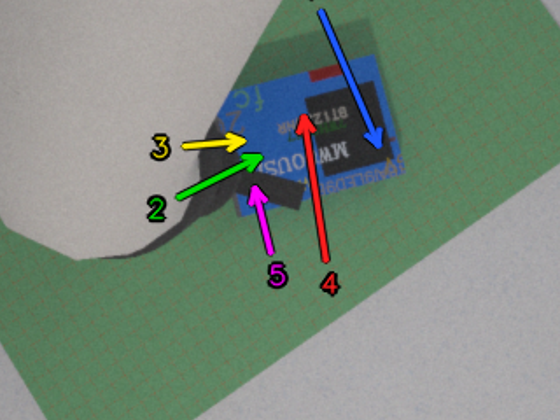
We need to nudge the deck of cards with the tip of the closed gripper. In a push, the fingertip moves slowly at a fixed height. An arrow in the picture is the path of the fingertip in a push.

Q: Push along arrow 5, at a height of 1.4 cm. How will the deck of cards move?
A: It slides, and turns clockwise by about 20° (seen from above).

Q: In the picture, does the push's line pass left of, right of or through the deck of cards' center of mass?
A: Left of it

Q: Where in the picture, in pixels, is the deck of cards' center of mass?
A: (306, 135)

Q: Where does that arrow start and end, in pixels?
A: From (270, 252) to (254, 188)
